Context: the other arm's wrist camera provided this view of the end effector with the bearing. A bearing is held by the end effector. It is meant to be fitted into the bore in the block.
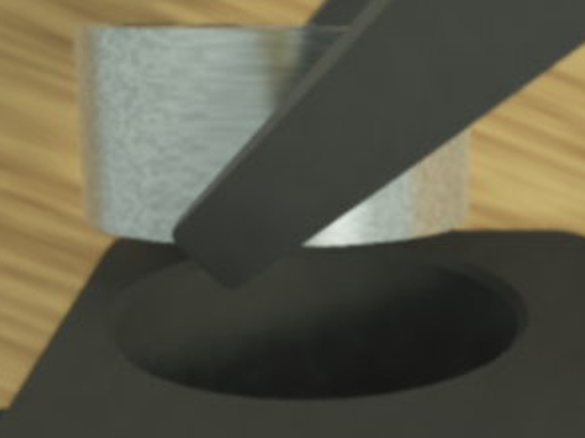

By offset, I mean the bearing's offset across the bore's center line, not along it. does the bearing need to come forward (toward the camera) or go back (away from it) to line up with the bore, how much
forward, 11.2 mm

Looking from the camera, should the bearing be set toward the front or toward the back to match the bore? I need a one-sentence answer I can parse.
It should be set toward the front.

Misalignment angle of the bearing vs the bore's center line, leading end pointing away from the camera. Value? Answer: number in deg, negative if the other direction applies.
-9
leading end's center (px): (277, 214)
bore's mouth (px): (316, 309)
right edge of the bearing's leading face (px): (465, 214)
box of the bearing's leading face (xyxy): [84, 190, 466, 246]
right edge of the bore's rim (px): (515, 303)
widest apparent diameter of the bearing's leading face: 382 px
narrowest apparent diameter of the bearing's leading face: 56 px
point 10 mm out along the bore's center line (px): (314, 219)
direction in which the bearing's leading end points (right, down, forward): [-0.01, 0.96, 0.28]
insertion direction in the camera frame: [0.01, 0.90, 0.43]
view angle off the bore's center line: 68 degrees
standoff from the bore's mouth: 7.1 mm
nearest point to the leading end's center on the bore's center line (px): (315, 246)
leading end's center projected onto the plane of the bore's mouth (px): (279, 274)
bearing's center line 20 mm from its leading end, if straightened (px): (269, 32)
